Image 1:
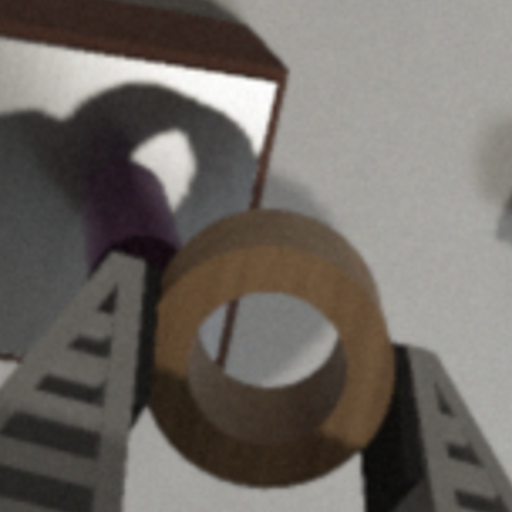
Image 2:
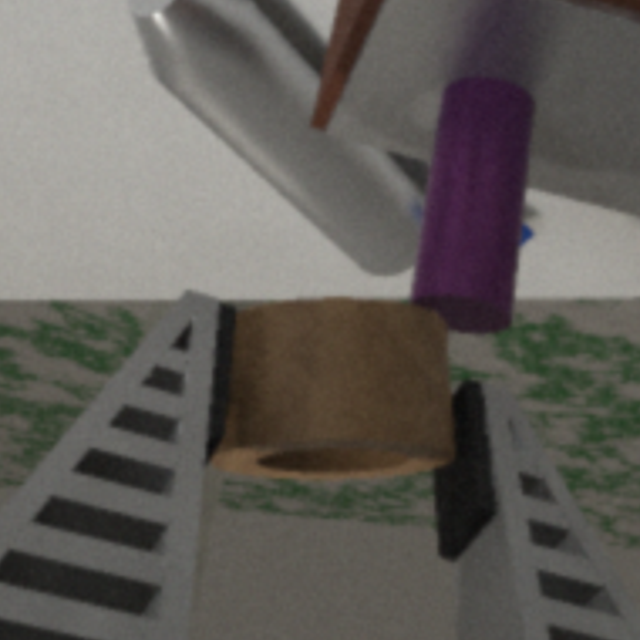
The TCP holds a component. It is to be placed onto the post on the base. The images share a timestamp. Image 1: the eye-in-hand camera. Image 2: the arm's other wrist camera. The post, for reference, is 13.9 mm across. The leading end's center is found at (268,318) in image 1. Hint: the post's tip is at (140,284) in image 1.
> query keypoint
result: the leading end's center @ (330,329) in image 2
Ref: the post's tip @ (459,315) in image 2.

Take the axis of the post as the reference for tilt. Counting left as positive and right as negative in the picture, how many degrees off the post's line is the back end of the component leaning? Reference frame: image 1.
9.6°

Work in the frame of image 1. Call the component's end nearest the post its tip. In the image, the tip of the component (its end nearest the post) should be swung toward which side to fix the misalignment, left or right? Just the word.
left

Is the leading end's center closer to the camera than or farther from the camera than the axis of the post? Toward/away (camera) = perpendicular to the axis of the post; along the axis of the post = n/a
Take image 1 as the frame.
Farther

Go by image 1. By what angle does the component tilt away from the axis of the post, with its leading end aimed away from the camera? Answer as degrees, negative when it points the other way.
7.0
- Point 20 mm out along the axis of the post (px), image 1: (153,353)
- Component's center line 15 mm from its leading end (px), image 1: (267,364)
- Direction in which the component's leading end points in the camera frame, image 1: [0.02, -0.12, 0.99]
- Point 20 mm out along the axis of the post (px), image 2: (439,468)
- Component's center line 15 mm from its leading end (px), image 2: (332,450)
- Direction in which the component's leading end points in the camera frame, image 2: [-0.02, -0.89, 0.46]
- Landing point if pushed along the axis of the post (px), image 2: (339,285)
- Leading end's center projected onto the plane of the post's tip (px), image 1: (260,299)

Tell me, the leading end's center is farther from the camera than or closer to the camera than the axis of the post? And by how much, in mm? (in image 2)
Closer, 3 mm

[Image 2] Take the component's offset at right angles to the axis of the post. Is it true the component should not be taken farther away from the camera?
No
